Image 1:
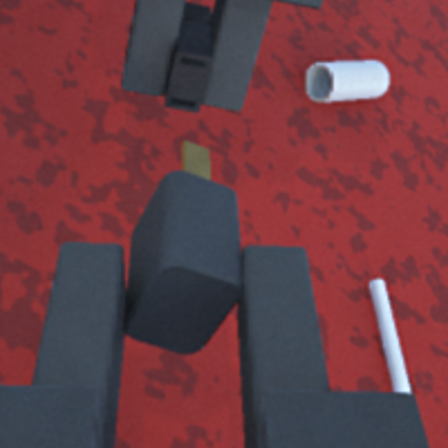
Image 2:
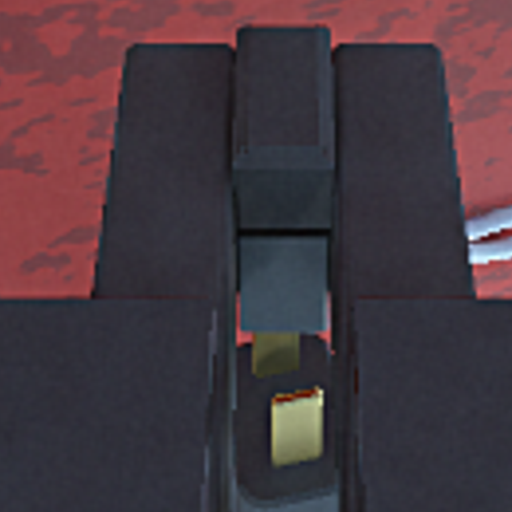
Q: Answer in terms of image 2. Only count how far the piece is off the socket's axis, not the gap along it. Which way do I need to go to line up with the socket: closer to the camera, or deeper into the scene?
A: Closer to the camera.

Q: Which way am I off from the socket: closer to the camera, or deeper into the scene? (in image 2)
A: Deeper into the scene.
